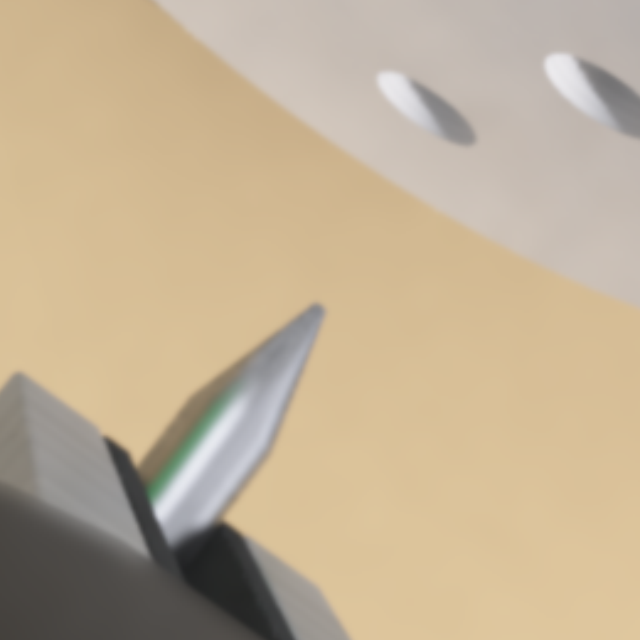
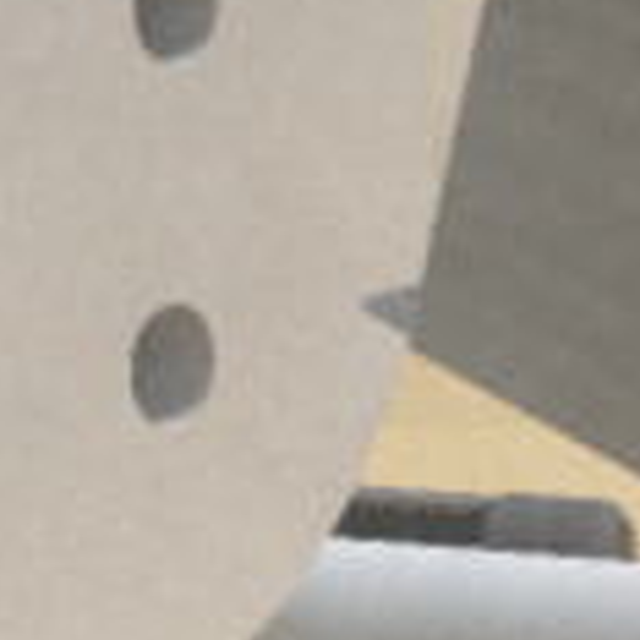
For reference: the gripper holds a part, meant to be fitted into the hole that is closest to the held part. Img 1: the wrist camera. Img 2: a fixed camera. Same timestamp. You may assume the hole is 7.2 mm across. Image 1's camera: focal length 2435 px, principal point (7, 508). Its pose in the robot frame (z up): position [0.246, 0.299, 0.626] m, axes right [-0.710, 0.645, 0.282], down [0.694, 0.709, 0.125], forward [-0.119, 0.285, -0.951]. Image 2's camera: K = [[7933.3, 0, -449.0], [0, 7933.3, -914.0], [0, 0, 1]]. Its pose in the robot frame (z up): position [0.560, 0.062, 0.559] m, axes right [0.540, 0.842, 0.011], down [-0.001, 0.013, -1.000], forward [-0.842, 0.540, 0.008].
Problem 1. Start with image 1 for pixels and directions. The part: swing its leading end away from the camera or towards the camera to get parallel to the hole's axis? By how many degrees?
1° towards
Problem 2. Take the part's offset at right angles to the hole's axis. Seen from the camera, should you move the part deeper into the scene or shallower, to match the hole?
Deeper
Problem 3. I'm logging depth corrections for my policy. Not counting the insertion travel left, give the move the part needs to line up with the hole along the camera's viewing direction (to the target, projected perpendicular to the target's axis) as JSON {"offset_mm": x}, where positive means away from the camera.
{"offset_mm": 4.9}
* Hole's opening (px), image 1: (426, 109)
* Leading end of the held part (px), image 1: (320, 307)
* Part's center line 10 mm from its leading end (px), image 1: (218, 441)
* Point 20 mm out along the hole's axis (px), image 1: (236, 372)
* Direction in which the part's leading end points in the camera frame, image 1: [0.61, -0.79, 0.09]
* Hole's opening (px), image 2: (172, 365)
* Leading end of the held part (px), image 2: (365, 303)
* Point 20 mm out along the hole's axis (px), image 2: (436, 408)
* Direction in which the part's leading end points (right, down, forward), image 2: [-0.66, 0.02, 0.75]
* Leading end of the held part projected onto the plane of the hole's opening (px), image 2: (172, 274)
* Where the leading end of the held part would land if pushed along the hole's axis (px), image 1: (465, 105)
